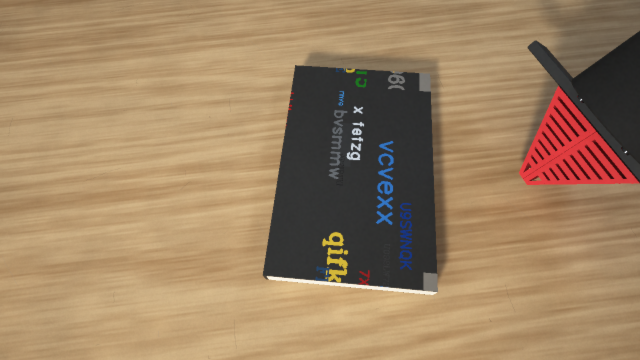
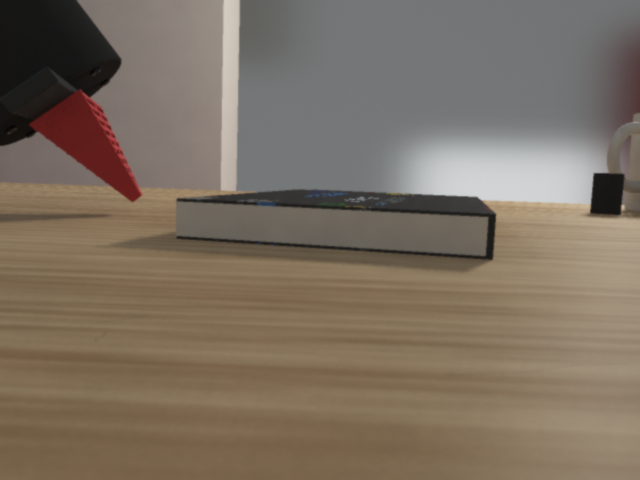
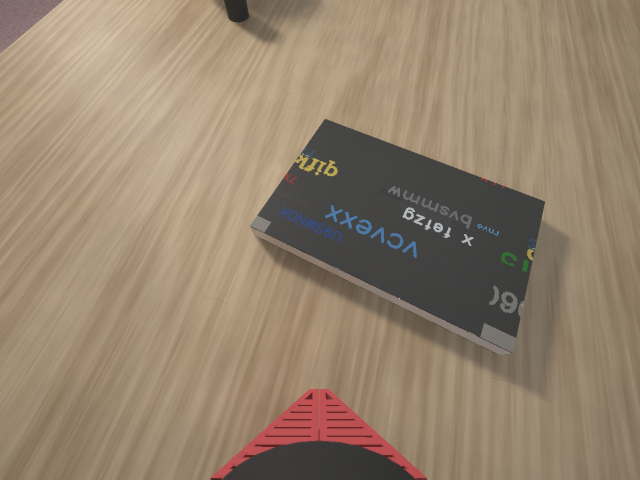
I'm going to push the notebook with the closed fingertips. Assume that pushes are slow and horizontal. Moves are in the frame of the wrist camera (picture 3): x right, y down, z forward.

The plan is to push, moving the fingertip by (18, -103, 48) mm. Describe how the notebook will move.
It slides, and turns clockwise by about 30° (seen from above).

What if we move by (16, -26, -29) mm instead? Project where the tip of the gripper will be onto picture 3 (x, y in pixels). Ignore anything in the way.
(360, 365)

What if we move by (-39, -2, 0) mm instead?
(236, 389)

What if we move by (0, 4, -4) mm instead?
(319, 406)
